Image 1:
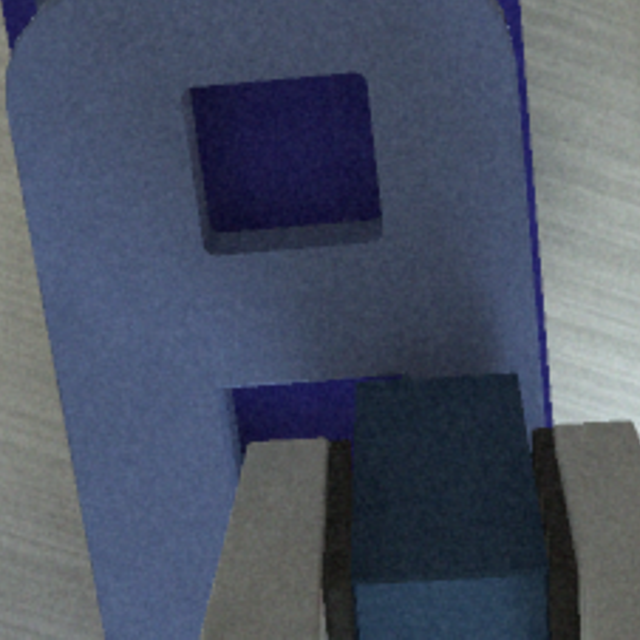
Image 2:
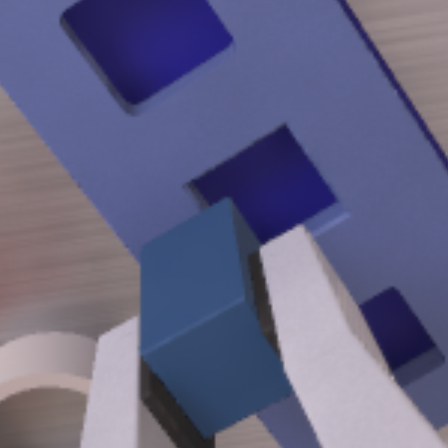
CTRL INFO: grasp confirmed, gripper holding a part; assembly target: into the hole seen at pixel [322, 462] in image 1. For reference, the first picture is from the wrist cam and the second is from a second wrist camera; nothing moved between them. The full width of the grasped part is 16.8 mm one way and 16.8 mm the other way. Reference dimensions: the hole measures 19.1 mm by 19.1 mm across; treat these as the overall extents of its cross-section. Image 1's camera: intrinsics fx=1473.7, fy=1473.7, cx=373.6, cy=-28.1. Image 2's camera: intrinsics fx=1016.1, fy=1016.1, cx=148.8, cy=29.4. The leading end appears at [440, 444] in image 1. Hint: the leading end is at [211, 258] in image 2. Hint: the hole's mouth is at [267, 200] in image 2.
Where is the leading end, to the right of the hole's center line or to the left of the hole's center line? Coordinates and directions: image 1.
right
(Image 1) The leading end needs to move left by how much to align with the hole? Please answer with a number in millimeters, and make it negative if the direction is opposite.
+12.6
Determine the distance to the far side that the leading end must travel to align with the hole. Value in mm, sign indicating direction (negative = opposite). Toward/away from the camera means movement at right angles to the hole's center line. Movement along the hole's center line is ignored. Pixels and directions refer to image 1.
+4.0
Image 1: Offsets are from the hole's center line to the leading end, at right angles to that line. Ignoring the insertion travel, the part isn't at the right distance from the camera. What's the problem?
It's too close to the camera.
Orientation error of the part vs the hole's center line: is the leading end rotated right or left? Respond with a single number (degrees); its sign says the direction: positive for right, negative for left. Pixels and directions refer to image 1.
-1
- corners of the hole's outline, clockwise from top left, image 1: [223, 392], [402, 377], [419, 530], [245, 544]
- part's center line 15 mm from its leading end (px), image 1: [447, 538]
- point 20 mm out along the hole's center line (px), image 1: [312, 589]
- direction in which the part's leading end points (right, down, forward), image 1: [0.00, -0.30, 0.96]
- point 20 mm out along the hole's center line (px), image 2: [285, 263]
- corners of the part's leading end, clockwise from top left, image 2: [141, 244], [228, 195], [280, 272], [194, 320]
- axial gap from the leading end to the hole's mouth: 2.2 mm
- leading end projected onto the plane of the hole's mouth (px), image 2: [210, 251]
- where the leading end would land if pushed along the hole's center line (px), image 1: [440, 432]
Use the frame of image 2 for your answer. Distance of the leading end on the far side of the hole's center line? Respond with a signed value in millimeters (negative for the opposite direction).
+7.3
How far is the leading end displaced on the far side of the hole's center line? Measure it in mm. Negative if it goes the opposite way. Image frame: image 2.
+7.3
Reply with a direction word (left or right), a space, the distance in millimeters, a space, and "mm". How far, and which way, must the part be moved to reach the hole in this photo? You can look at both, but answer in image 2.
right 11.0 mm
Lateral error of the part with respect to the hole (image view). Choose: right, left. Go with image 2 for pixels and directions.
Left
